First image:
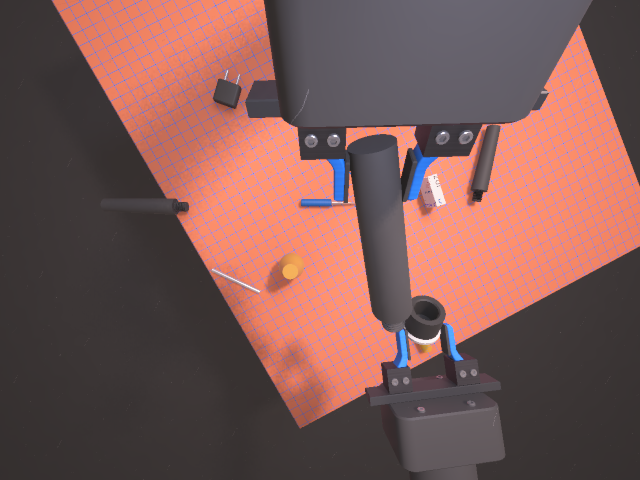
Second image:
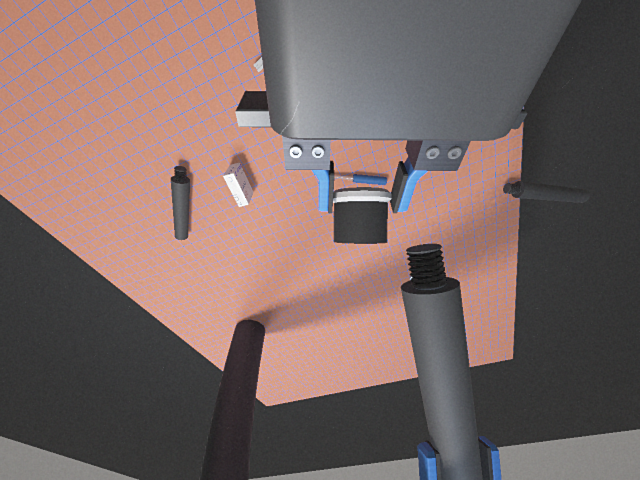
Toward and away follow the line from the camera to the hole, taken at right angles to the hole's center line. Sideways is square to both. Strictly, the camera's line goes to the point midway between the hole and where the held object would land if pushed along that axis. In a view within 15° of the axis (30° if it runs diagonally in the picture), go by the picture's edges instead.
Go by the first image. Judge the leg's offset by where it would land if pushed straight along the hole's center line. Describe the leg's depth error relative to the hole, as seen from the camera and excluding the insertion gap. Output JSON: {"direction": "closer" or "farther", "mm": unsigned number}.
{"direction": "closer", "mm": 23}
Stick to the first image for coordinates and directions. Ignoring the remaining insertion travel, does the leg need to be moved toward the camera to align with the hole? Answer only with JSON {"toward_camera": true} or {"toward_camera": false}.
{"toward_camera": false}
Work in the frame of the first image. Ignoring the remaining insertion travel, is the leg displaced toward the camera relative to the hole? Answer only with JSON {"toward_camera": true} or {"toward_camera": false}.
{"toward_camera": true}
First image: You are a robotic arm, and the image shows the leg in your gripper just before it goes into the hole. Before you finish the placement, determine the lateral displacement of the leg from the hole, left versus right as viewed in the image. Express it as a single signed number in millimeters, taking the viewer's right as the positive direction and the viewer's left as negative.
-18 mm
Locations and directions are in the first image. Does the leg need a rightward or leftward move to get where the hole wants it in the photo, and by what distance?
Rightward, 18 mm
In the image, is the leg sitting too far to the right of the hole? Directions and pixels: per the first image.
No
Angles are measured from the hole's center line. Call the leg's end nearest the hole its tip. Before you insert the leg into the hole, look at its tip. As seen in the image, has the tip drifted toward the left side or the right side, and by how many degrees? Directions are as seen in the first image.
The right side, 11 degrees
